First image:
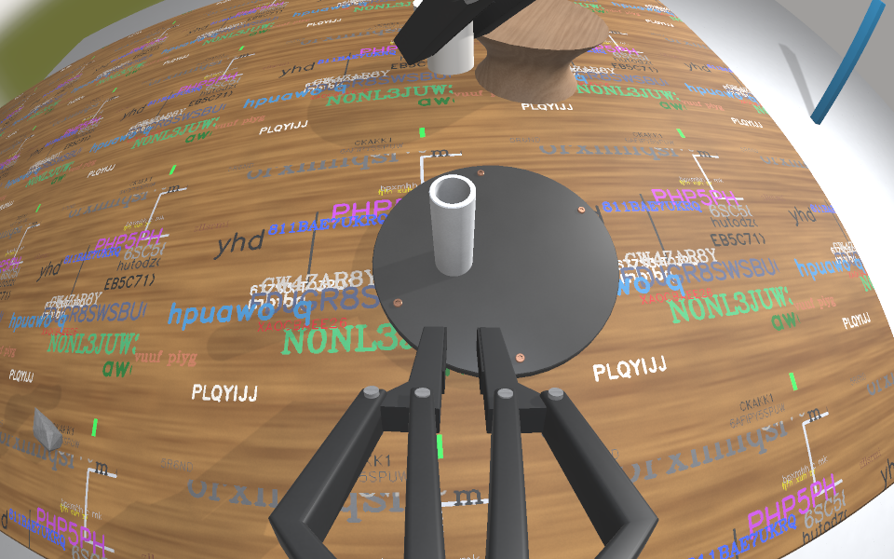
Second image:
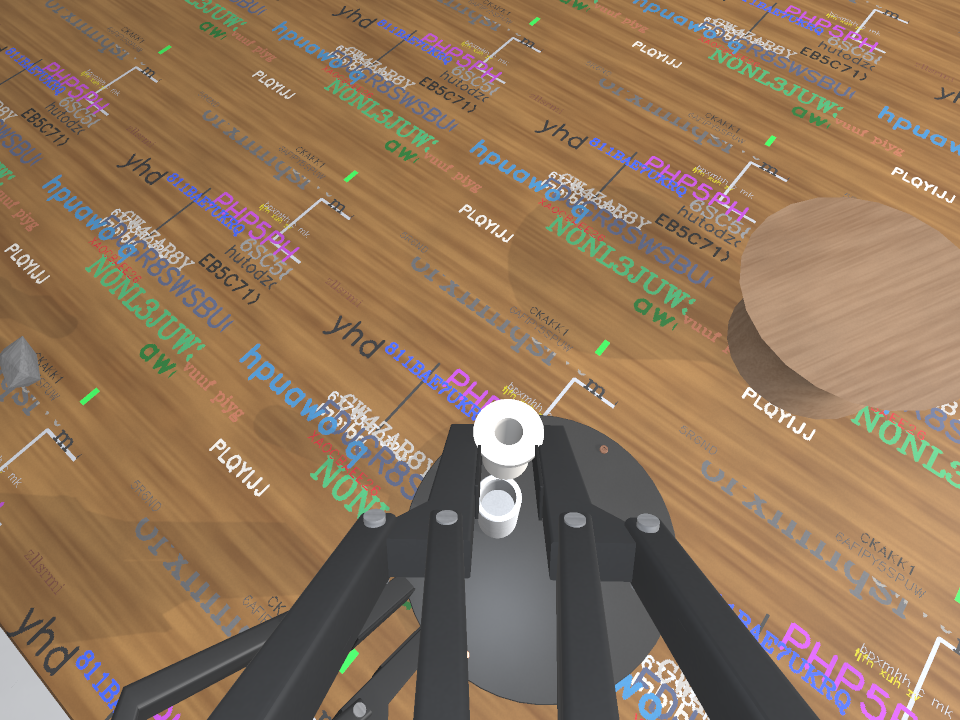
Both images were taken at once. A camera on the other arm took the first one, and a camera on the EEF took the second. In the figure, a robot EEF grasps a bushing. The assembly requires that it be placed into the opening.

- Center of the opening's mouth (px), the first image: (452, 190)
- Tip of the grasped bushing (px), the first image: (450, 64)
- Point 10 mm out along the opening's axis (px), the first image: (452, 173)
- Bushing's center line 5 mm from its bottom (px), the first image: (450, 50)
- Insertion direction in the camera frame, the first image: [0.02, 0.51, 0.86]
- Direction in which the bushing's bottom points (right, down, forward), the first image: [0.05, 0.56, 0.83]
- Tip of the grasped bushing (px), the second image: (505, 457)
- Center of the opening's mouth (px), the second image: (498, 497)
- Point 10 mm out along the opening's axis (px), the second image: (498, 492)
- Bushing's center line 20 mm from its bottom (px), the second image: (508, 433)
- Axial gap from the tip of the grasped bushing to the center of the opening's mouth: 56.9 mm
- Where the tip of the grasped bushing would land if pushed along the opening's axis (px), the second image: (502, 493)
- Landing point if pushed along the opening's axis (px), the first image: (453, 185)
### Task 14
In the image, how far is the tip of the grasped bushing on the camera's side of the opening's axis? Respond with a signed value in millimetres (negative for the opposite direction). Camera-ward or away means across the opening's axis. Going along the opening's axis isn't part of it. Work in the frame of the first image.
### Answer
-2.5
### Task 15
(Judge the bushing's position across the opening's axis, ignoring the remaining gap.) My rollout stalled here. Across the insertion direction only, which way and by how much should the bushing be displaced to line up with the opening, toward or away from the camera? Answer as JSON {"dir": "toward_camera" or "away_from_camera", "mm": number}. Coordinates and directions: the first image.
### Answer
{"dir": "toward_camera", "mm": 2.5}
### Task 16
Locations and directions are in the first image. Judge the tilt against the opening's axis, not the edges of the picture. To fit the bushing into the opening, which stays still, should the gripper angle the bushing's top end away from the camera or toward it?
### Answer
Angle the top end 4 degrees toward the camera.
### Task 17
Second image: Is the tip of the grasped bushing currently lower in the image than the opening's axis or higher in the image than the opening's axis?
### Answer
Higher
